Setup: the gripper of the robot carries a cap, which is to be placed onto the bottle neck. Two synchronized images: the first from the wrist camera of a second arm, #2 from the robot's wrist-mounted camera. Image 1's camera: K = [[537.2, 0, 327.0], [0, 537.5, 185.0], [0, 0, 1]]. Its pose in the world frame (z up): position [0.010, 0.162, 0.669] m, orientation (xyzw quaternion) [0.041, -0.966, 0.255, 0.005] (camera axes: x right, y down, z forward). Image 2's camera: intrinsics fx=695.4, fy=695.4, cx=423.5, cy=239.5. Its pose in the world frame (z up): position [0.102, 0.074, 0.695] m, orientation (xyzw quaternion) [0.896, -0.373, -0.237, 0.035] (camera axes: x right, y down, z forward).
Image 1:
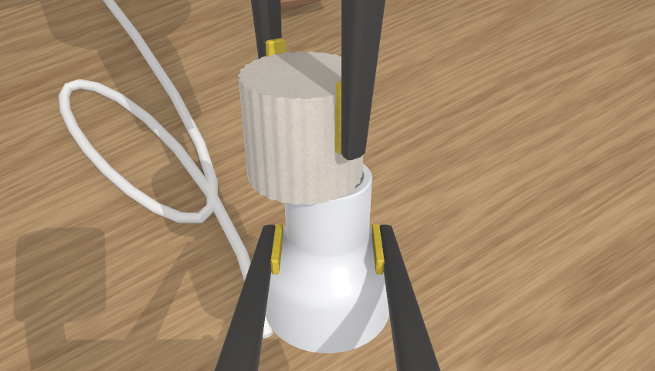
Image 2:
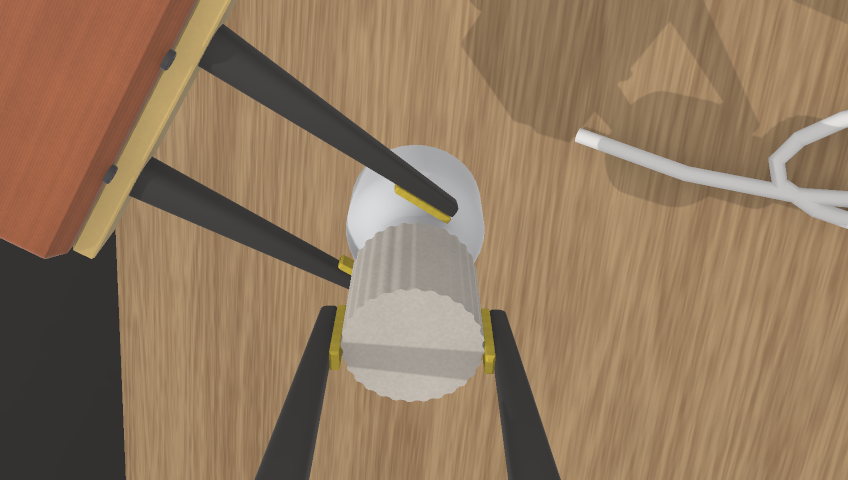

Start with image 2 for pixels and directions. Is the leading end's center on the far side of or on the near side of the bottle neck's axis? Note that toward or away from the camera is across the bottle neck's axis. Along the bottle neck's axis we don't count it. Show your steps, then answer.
Image 2: leading end at (414, 276), bottle neck at (413, 293)
Image 1: leading end at (305, 171), bottle neck at (327, 174)
Let g be the gap along the axis, d the offset away from image 2's camera, and s the offset to the right in image 2
s ≈ 0.1 mm
In image 2 it looks -4.1 mm out along the axis: 0.57 g + 0.82 d = -4.1
In image 1 it looks 0.7 mm out along the axis: 0.85 g + 0.29 d + 0.44 s = 0.7
Solving: g = 3.2 mm, d = -7.3 mm
Answer: Near side

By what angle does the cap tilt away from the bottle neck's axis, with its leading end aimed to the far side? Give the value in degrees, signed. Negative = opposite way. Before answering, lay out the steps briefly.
If it were straight, the cap would be seen about 33° from end-on
It's seen about 33° from end-on
Its back end leans 33 - 33 = 0°
Answer: 0

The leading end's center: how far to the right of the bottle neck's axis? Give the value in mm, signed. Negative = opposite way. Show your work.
Leading end at (414, 276), bottle neck at (413, 293)
Gap along the axis ≈ 3.2 mm
Pushed straight on, it lands at (414, 269)
Its miss has a component of 0.3 px right
Scale that way ≈ 3.93 px/mm
Offset = 0.3 / 3.93 = 0.1 mm
Answer: 0.1

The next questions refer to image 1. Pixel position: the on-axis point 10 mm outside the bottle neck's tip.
(327, 142)

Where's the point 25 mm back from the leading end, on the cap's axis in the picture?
(303, 84)

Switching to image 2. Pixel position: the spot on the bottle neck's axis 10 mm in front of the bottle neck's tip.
(413, 316)

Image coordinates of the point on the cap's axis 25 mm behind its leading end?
(412, 339)

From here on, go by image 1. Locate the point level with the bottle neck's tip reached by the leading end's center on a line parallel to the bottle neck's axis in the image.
(305, 182)
